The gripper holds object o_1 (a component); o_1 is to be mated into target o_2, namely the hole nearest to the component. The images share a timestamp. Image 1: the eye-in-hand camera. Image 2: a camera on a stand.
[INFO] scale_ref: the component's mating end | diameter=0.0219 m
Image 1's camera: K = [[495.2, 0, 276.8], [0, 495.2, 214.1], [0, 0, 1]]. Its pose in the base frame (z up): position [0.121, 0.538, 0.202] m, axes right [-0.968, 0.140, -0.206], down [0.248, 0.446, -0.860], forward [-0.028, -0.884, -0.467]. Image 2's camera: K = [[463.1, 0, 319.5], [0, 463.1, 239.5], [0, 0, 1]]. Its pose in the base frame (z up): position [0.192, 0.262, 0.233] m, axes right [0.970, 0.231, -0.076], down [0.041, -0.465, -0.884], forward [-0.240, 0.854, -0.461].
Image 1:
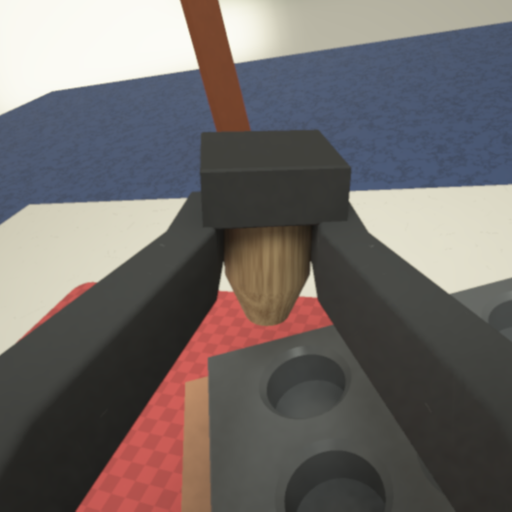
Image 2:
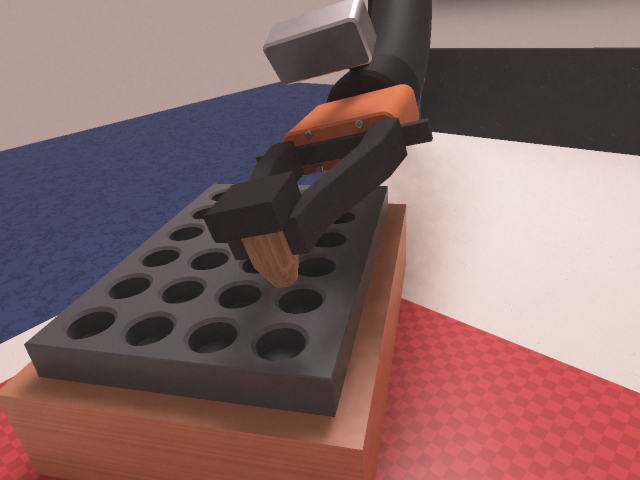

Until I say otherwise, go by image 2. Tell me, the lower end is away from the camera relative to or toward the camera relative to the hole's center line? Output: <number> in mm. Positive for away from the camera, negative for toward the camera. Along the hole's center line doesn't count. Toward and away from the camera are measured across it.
2.6
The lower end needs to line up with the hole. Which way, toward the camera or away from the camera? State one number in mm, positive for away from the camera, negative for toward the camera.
-2.6
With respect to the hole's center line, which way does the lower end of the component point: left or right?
Right
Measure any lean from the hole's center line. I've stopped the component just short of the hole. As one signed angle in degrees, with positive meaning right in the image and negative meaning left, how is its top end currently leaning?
-13°
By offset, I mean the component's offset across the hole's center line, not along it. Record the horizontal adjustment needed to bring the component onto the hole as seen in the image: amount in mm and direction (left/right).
6.6 mm left
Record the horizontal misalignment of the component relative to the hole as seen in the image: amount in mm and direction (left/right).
6.6 mm right
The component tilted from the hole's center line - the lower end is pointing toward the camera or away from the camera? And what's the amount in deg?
2° toward
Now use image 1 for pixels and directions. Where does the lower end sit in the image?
[267, 312]
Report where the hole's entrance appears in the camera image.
[304, 379]
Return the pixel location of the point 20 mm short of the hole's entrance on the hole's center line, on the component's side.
[291, 330]
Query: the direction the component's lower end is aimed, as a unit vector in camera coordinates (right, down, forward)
[-0.01, 0.92, 0.40]
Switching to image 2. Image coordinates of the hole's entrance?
[280, 340]
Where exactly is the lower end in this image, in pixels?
[285, 280]
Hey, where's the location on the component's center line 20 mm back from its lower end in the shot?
[270, 243]
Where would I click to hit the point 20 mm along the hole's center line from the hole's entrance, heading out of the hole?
[275, 307]
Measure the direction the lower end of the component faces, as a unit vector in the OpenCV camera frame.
[0.31, 0.84, 0.44]
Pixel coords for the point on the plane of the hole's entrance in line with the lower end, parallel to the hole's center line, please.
[293, 335]
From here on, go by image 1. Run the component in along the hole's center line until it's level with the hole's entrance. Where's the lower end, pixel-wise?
[290, 396]
